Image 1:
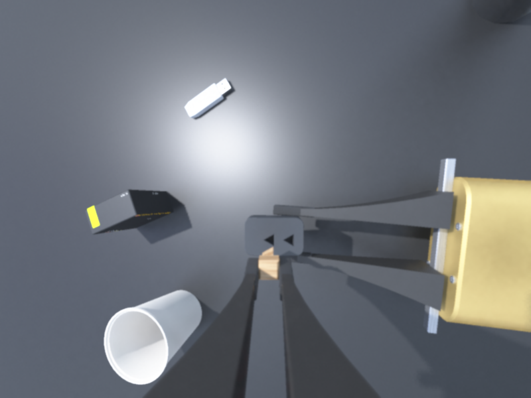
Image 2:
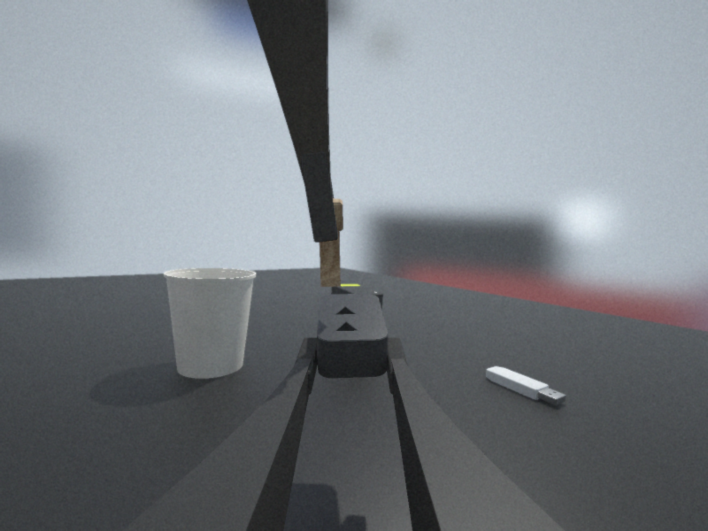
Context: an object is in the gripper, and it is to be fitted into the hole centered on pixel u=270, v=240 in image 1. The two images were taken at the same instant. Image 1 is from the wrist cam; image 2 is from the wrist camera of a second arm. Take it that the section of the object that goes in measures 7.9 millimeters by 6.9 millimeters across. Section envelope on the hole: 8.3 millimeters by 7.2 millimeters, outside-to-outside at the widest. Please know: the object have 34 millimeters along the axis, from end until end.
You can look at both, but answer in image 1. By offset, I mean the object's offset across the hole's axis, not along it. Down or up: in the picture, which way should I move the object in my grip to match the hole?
up
